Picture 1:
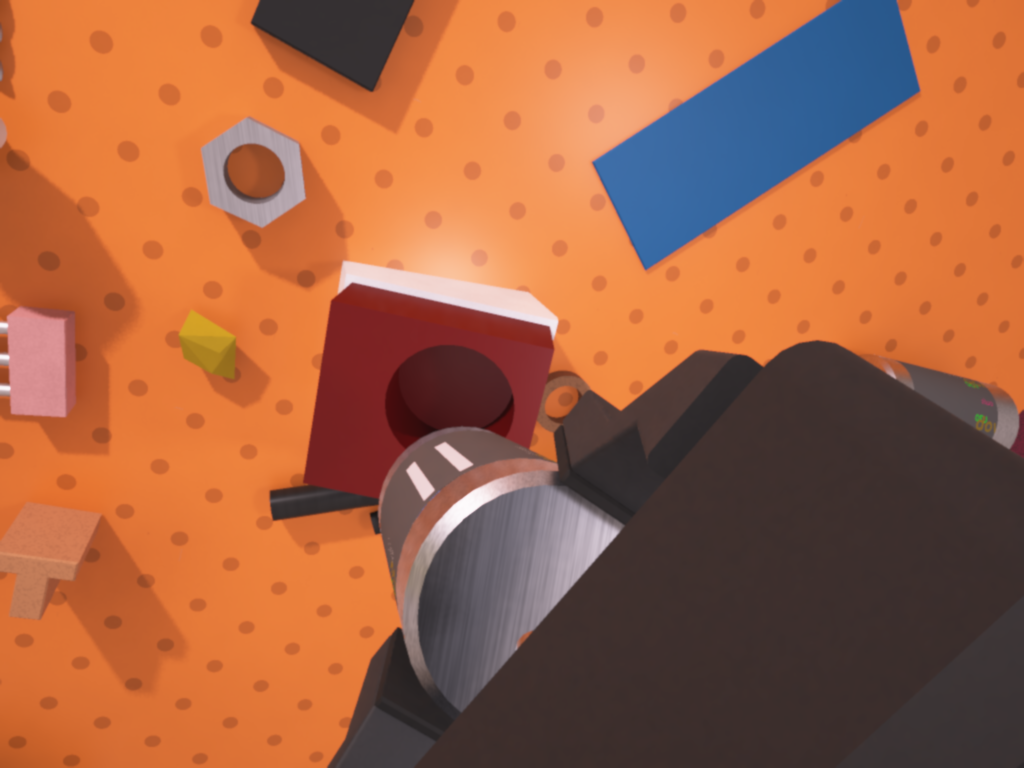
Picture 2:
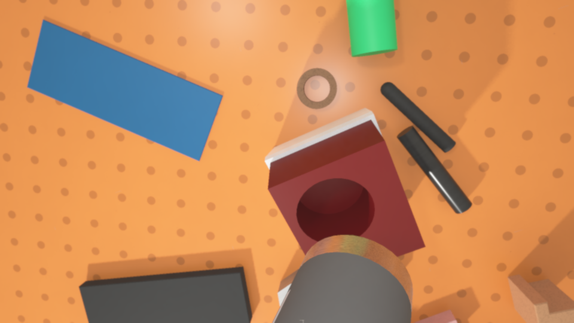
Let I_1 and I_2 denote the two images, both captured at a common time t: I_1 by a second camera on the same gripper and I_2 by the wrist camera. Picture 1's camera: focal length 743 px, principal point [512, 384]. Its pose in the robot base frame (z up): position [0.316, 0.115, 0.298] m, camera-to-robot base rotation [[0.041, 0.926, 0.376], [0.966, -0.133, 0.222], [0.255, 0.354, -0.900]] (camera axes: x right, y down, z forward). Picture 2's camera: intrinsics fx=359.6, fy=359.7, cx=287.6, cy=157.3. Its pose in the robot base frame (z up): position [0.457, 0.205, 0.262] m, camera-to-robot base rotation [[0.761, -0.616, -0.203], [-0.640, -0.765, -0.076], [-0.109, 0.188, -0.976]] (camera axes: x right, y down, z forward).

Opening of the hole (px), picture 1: [449, 407]
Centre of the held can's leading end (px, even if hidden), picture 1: [460, 507]
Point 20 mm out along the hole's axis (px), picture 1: [444, 429]
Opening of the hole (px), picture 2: [335, 212]
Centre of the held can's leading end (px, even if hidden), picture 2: [355, 278]
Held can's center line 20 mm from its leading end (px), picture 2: [344, 316]
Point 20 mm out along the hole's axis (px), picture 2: [340, 234]
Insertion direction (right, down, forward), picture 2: [0.00, -0.42, 0.91]
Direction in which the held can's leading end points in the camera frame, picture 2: [0.35, -0.39, 0.85]
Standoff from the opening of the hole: 61.1 mm
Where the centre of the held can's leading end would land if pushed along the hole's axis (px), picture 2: [336, 197]
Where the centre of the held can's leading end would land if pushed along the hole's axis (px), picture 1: [472, 423]
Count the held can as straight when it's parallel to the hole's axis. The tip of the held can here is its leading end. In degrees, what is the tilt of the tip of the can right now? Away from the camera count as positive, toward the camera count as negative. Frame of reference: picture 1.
+18.4°
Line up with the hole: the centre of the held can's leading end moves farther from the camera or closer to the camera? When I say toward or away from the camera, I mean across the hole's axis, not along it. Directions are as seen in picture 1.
Closer
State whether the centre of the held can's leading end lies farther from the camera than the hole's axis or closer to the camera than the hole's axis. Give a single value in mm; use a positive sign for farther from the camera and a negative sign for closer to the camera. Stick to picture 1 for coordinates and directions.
+4.3
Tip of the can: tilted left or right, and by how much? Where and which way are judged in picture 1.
Left by 9.5°
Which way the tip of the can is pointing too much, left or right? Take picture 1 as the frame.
It points too much to the left.
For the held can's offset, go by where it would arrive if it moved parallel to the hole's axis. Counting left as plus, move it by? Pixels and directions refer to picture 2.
2.3 mm
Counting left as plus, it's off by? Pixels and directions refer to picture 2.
-2.3 mm
